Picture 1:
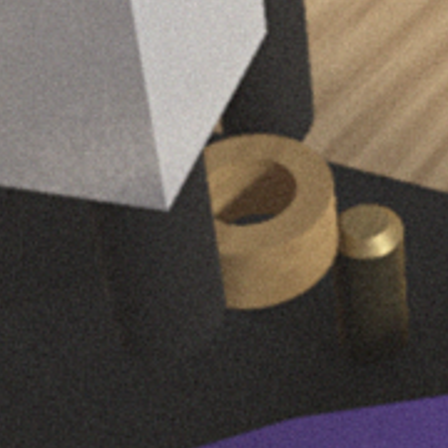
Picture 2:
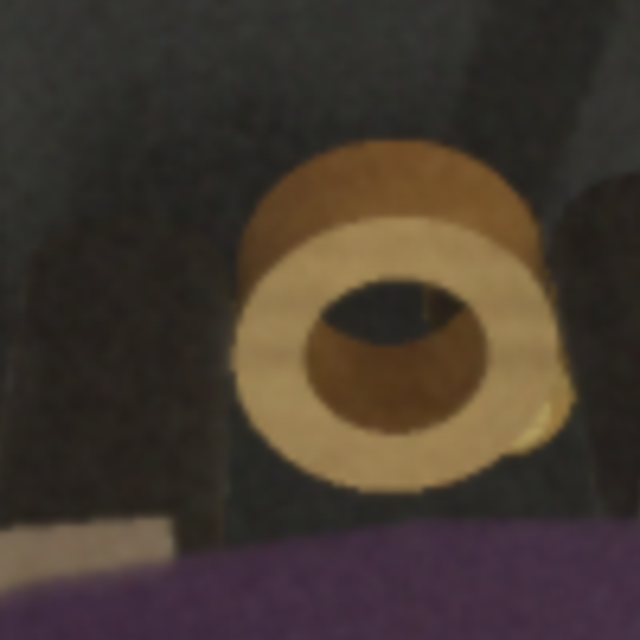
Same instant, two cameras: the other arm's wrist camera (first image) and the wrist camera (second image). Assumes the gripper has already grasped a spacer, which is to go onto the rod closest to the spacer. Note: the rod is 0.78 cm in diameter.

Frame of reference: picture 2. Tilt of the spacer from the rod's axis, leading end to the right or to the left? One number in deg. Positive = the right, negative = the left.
0

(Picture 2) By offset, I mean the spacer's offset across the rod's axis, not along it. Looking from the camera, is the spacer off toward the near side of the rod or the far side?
Near side
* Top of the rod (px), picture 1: (365,221)
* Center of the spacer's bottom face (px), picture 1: (255,247)
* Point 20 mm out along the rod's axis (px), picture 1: (355,73)
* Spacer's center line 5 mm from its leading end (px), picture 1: (251,211)
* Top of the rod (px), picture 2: (505,412)
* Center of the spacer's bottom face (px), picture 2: (389,271)
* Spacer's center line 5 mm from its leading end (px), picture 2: (394,324)
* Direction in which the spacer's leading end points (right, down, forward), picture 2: [-0.03, -0.35, 0.94]
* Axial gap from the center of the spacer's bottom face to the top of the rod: 0 mm
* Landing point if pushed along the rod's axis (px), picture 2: (389,269)
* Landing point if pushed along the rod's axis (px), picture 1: (256,248)

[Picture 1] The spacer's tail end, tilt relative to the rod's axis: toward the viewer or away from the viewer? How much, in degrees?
0°

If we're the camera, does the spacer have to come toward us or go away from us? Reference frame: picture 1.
away from us

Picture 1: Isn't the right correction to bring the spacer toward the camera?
No
